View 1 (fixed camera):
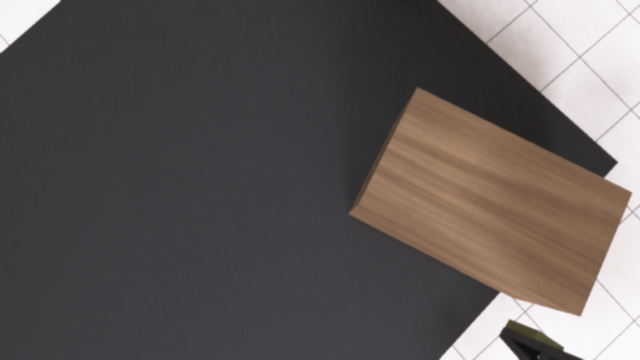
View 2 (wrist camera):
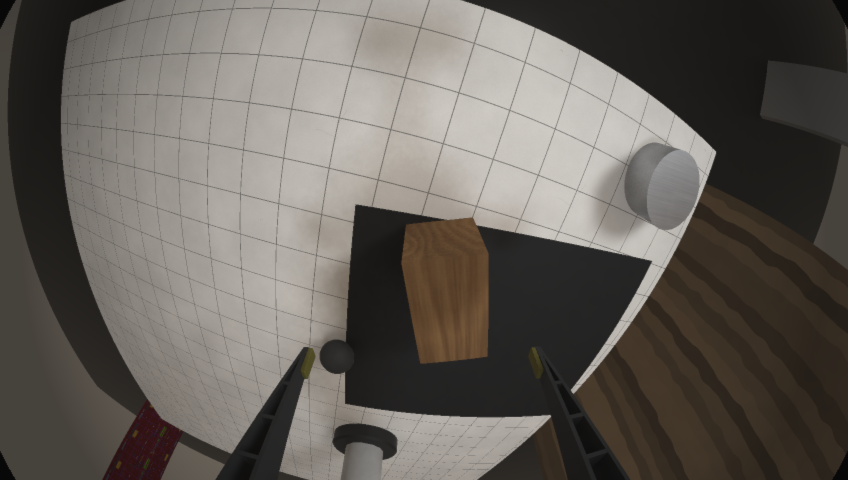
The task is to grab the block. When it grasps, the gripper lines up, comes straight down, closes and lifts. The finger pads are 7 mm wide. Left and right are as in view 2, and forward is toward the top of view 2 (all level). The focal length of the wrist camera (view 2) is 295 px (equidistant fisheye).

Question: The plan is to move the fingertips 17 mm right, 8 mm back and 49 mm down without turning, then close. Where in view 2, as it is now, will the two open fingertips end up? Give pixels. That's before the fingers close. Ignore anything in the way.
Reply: (364, 306) and (530, 304)

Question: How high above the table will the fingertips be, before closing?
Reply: 45 mm

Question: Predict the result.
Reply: It's held firmly, and lifts cleanly.

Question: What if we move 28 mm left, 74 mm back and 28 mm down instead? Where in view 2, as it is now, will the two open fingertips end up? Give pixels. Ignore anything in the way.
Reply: (313, 388) and (458, 394)

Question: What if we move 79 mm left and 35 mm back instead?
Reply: (221, 373) and (377, 396)

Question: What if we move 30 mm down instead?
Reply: (328, 314) and (514, 314)

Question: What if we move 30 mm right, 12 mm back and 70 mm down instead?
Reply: (388, 291) and (536, 288)

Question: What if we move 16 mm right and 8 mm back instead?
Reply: (347, 365) and (553, 358)

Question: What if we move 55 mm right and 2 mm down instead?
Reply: (424, 353) and (614, 336)

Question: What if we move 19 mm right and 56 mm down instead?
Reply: (367, 289) and (531, 287)
